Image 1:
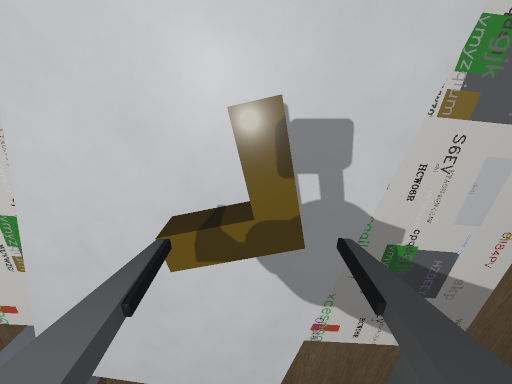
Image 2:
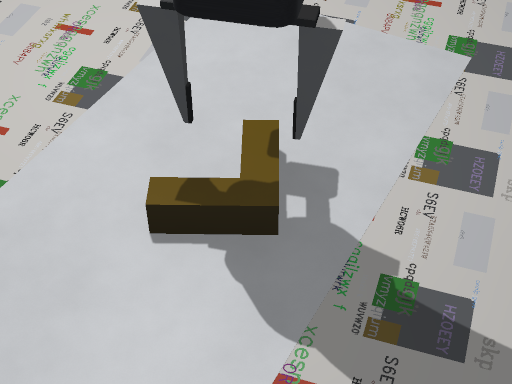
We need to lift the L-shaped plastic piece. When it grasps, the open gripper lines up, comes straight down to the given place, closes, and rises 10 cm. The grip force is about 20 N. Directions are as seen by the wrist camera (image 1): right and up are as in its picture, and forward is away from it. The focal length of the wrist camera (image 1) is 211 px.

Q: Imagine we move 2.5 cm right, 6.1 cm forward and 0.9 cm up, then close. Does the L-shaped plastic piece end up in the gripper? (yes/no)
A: no

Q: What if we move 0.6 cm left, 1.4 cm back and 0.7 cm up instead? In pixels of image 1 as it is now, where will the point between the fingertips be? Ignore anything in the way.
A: (239, 232)

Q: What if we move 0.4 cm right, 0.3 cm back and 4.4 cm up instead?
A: (263, 141)
